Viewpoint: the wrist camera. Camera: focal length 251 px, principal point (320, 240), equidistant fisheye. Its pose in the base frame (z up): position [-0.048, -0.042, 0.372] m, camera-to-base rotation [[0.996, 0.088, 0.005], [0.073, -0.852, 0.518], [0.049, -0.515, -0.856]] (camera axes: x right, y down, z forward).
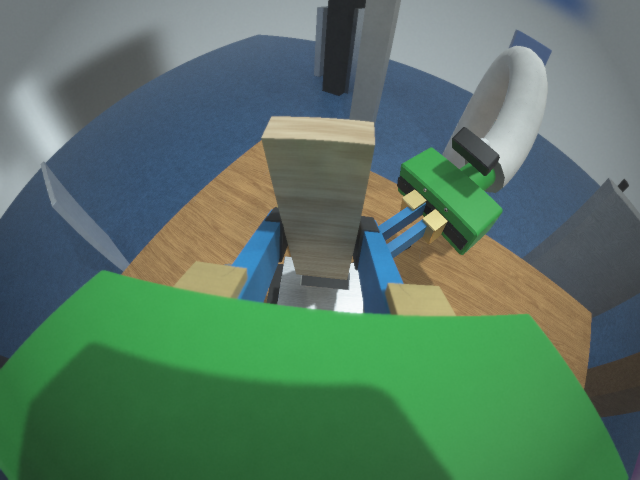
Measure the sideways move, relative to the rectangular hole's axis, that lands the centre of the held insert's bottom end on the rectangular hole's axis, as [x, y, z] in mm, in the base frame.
[3.6, -0.1, 0.0]
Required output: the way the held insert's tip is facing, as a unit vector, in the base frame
[0.06, 0.04, -1.00]
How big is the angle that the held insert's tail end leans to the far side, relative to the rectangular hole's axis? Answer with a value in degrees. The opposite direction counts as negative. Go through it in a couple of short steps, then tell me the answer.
If it were straight, the held insert would be seen about 25° from end-on
It's seen about 23° from end-on
Its tail end leans 25 - 23 = 2° to the near side, so its tip points to the far side
Answer: -2
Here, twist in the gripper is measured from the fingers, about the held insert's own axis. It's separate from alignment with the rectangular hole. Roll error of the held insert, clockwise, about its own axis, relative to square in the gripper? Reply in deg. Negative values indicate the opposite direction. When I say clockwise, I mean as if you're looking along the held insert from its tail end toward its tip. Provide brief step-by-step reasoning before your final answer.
Across its tip, its midline runs from (297, 266) to (347, 271)
Square in the fingers, that would run from (297, 266) to (347, 270)
So it's rolled about 2° clockwise
Answer: 2
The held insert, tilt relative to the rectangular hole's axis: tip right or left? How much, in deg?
4° right
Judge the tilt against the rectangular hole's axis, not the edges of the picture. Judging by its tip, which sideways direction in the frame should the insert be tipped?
Left
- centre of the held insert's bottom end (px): (322, 268)
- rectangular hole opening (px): (325, 279)
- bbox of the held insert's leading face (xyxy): [296, 258, 348, 279]
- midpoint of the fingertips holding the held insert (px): (321, 231)
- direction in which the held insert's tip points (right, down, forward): [0.02, 0.49, 0.87]
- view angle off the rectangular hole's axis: 23°
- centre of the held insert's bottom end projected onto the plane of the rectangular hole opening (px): (321, 278)
